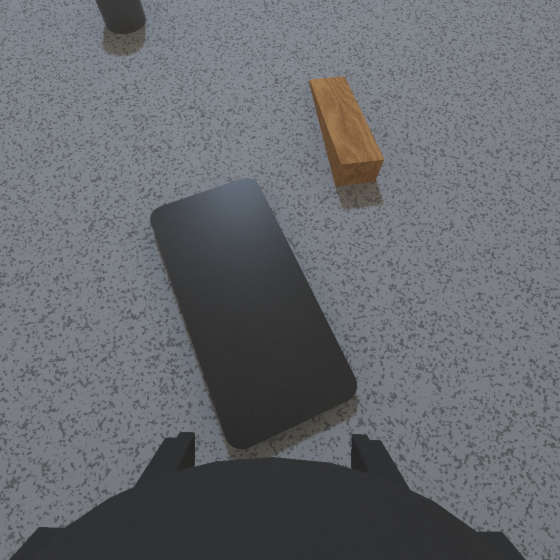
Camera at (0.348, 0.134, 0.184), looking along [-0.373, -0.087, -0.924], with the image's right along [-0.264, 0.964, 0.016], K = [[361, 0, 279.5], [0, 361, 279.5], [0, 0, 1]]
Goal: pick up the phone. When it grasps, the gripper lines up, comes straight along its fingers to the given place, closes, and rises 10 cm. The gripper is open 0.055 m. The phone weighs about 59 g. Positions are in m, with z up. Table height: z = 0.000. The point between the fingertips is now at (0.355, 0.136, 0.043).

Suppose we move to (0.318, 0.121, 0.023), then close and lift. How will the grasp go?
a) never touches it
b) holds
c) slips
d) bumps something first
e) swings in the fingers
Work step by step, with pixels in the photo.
Open fingertips: (203, 348) and (326, 350)
Their height above the table: 0.023 m
Way in: clear.
Between the pads: nothing. They close 0.014 m short of it.
Answer: a
